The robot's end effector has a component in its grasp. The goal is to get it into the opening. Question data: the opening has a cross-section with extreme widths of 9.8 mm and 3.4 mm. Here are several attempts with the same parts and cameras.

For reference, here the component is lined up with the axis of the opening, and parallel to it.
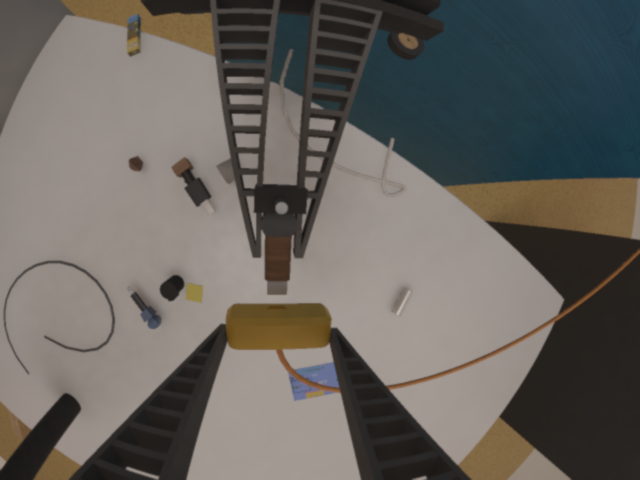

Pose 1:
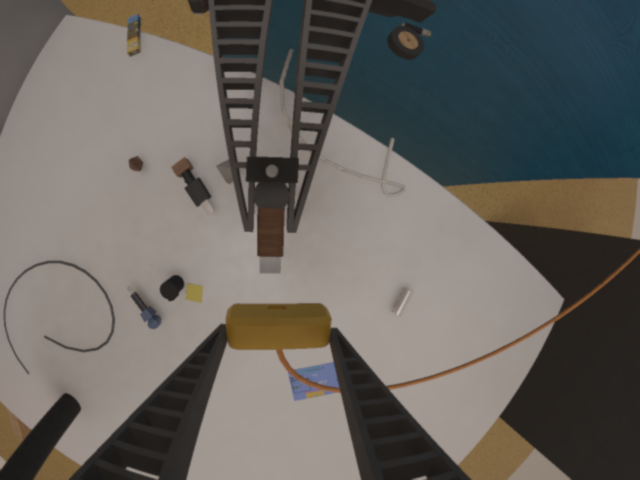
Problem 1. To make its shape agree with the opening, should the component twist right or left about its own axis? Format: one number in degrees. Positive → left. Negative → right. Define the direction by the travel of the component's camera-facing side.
-2
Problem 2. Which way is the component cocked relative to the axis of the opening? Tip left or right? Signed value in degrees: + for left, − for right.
-1
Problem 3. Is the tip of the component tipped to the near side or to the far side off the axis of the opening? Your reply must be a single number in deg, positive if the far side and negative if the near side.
-6
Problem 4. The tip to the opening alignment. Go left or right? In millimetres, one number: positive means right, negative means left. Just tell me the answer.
3.1

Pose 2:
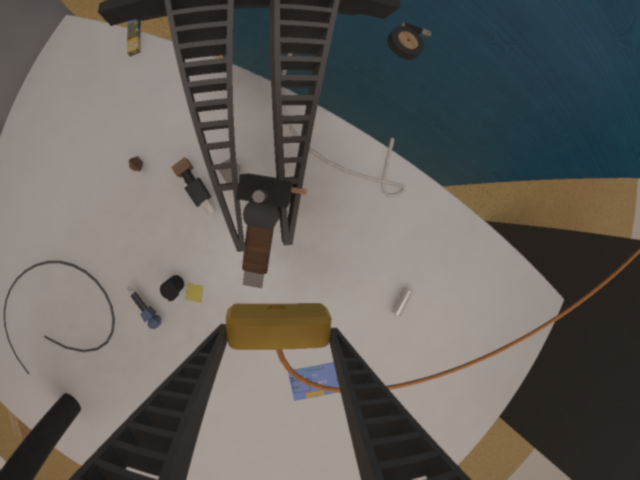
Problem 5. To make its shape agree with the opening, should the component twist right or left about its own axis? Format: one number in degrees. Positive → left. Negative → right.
-8
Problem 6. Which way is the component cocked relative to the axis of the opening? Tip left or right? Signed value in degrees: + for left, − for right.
7
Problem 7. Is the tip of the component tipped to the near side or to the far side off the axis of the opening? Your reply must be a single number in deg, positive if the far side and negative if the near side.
0
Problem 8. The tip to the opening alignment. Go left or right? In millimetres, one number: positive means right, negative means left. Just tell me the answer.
10.7

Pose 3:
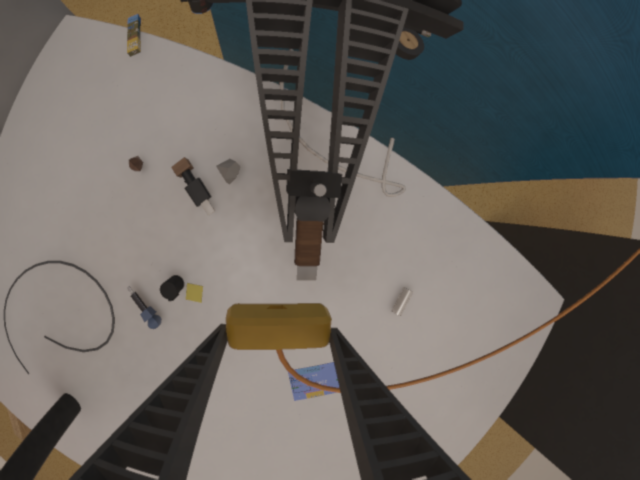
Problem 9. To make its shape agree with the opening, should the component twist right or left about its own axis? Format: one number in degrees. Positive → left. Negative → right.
1
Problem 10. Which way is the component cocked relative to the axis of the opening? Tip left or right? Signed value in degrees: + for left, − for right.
0
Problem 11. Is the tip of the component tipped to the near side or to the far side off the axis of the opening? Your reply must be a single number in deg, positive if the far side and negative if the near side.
0
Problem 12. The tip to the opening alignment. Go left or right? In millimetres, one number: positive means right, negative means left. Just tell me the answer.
-12.7

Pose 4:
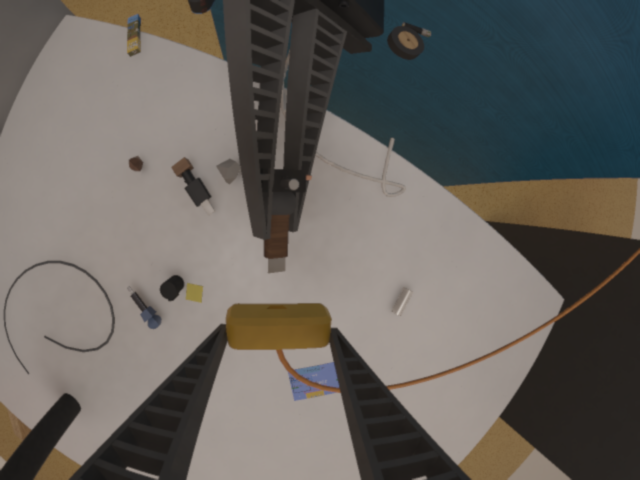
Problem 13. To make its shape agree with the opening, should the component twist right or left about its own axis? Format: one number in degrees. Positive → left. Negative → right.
20
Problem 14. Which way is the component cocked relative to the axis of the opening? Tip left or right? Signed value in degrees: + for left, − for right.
0
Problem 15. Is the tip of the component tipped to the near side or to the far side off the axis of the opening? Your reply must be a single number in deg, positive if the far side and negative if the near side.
-3
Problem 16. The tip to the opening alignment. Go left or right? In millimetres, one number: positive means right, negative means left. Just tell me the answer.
0.8

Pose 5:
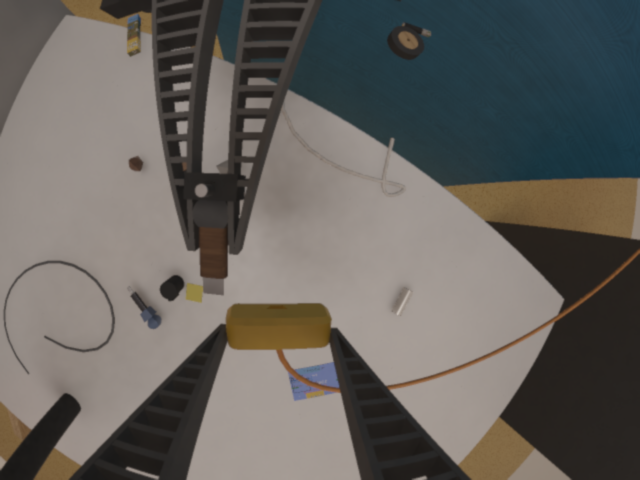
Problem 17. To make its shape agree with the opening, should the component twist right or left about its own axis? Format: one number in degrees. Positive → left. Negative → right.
-6
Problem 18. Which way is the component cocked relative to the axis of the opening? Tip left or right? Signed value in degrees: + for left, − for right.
2
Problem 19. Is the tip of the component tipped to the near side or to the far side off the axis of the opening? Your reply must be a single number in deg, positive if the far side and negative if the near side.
-5
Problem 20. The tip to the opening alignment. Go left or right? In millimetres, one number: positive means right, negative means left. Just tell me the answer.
26.9

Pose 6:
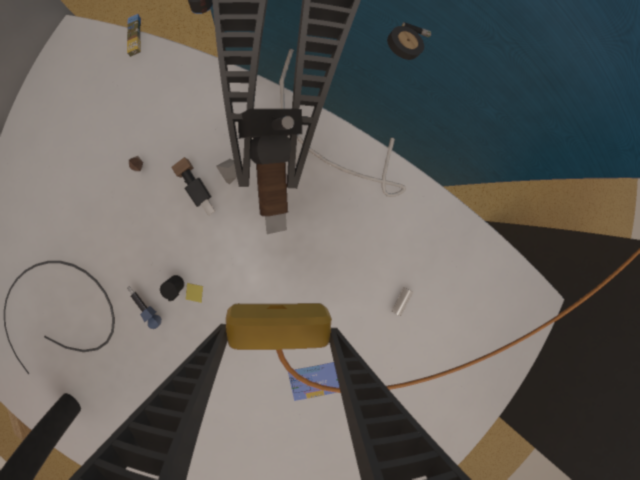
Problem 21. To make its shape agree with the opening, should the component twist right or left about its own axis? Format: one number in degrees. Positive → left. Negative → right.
21
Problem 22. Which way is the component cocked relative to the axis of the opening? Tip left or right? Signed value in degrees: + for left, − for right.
-6
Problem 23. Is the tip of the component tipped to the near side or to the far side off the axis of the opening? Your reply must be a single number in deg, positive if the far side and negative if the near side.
3
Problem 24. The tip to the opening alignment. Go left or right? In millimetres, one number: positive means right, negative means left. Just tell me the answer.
1.2

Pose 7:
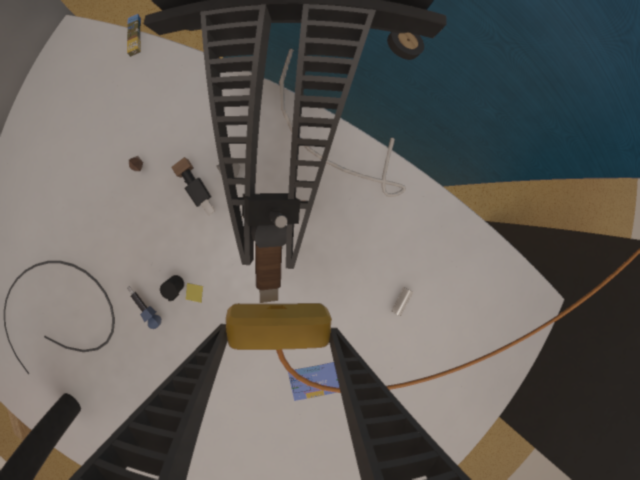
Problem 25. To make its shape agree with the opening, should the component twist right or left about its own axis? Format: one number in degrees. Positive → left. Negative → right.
14
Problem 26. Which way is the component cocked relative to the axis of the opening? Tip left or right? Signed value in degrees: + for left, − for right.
0
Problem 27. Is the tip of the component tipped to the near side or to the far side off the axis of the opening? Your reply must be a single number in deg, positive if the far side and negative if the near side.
2
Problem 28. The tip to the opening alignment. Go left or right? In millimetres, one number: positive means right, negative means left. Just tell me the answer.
3.9
